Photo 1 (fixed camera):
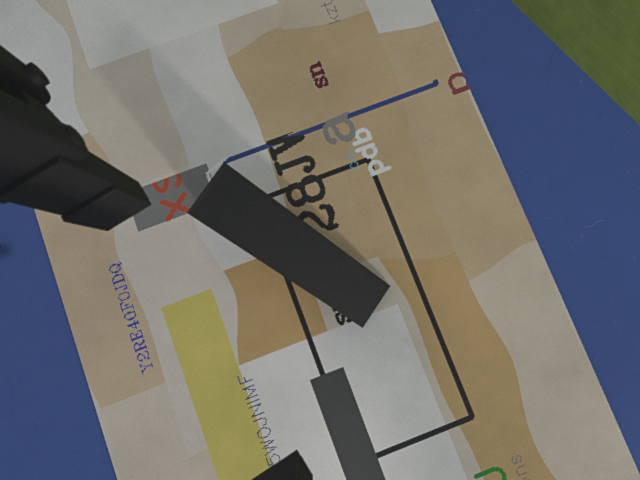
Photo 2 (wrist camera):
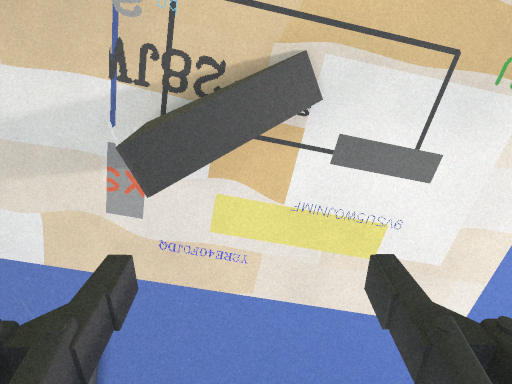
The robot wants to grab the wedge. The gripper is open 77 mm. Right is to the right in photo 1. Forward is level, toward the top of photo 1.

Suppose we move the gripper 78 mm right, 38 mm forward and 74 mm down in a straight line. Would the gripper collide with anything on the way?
No.
